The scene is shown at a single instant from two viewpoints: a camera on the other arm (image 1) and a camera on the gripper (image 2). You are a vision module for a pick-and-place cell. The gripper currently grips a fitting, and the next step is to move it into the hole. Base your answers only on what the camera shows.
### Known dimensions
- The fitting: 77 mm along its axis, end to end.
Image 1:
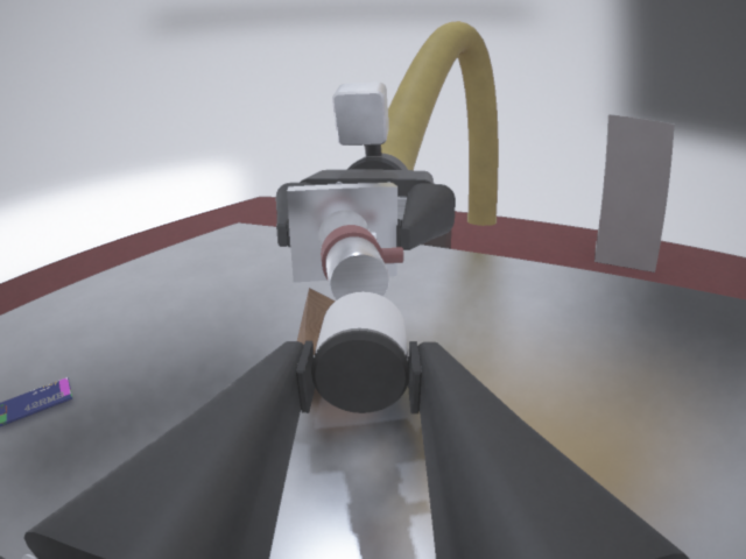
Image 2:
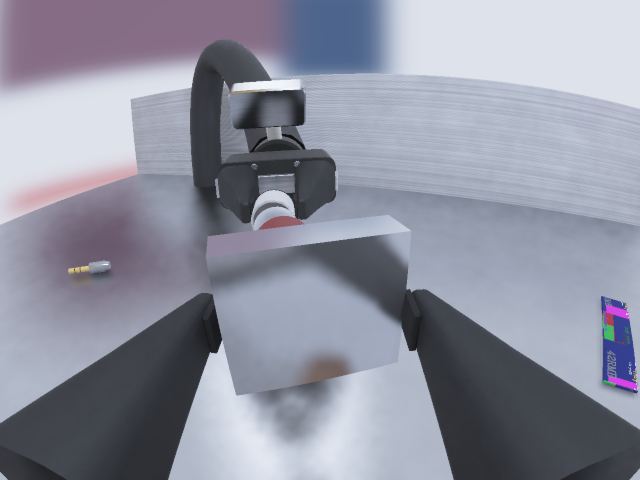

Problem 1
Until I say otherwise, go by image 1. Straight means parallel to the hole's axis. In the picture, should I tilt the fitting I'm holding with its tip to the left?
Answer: Yes

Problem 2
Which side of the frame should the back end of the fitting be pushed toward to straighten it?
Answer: Right

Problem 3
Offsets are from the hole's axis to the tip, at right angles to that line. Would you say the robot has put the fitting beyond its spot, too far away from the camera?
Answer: No

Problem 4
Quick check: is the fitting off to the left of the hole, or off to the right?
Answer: It's off to the left.

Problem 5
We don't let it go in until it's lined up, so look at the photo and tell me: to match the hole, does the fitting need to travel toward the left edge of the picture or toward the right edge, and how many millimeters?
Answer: Toward the right edge, 2.7 mm
